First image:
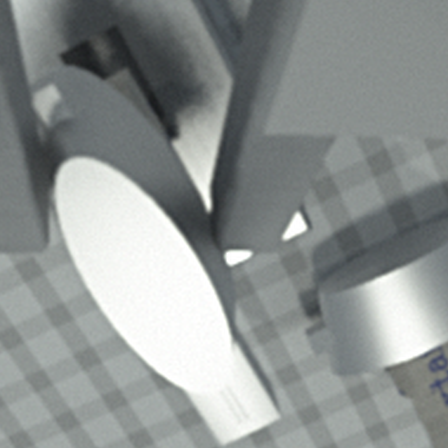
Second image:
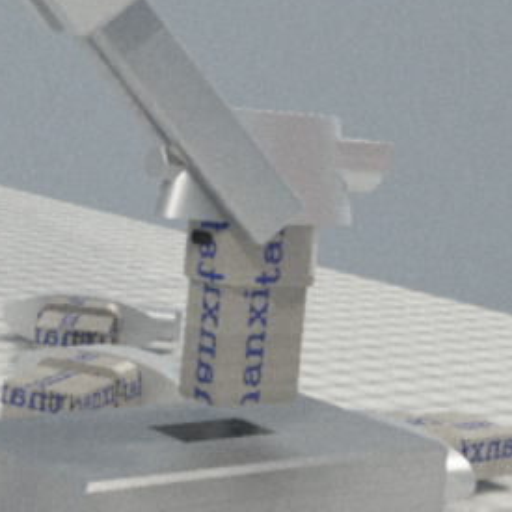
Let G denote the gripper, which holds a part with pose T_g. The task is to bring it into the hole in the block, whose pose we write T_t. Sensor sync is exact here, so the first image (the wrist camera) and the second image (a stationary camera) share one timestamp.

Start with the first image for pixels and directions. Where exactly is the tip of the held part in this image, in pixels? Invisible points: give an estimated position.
(131, 130)
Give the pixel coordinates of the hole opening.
(117, 94)
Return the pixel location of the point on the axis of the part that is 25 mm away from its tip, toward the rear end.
(136, 178)
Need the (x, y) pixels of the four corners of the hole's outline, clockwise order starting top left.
(58, 54), (116, 24), (175, 133), (119, 160)
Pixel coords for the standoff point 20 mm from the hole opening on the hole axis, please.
(115, 124)
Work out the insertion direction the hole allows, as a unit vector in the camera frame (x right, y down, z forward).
[0.01, -0.48, 0.88]
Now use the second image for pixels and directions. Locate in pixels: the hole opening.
(212, 429)
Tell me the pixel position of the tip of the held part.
(237, 399)
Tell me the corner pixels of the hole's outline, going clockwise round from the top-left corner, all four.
(146, 426), (238, 417), (277, 433), (185, 443)
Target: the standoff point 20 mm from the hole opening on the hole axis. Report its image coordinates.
(219, 340)
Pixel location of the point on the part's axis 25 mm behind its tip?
(248, 287)
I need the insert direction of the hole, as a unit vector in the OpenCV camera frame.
[-0.08, 1.00, 0.04]
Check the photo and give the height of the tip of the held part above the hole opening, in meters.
0.0065
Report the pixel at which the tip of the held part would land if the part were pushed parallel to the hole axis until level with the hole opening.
(235, 427)
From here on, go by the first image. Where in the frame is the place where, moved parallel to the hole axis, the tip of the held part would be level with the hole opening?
(131, 120)
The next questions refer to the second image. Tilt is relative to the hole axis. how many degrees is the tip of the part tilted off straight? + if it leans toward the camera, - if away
+3°
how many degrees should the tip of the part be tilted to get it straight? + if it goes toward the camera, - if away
-3°
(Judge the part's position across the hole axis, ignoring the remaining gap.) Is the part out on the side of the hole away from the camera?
Yes
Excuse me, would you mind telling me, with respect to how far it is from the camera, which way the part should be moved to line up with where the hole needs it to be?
Nearer the camera
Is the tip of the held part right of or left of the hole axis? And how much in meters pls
0.0049 m right
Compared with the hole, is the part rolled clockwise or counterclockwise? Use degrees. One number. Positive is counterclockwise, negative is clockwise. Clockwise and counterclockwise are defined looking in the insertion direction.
2
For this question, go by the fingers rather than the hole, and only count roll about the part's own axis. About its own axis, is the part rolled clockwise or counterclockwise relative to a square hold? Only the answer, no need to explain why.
counterclockwise
